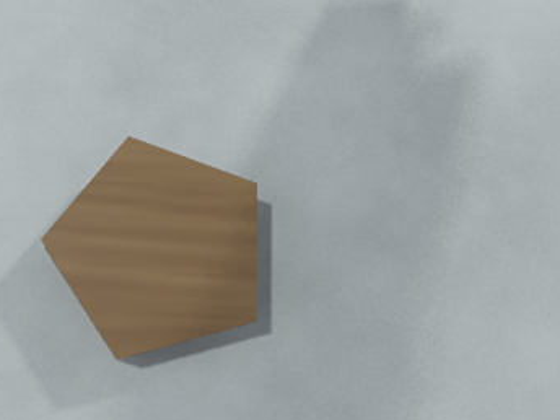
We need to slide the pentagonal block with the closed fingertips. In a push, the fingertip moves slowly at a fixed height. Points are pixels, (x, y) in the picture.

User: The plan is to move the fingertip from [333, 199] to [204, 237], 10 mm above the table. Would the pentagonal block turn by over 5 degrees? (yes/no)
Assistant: no
